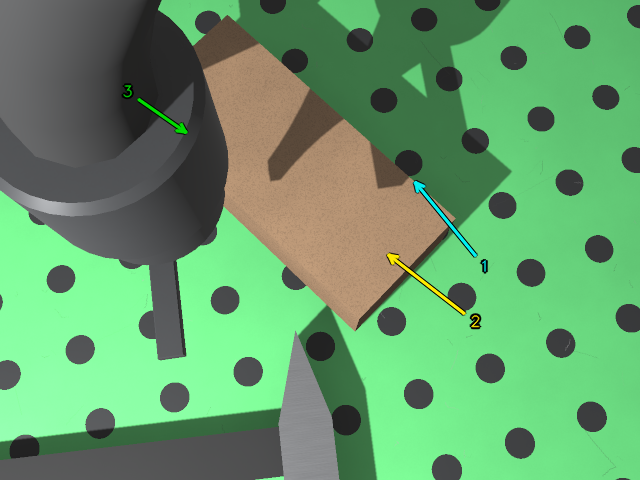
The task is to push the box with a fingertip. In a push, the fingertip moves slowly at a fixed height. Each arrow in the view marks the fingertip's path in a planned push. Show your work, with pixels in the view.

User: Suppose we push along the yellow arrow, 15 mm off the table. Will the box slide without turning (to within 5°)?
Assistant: Center of mass: [291, 174]
Path: [464, 313] to [388, 255]
The line of the push goes through the center of mass.
That leaves almost no lever to turn it.
Answer: Yes
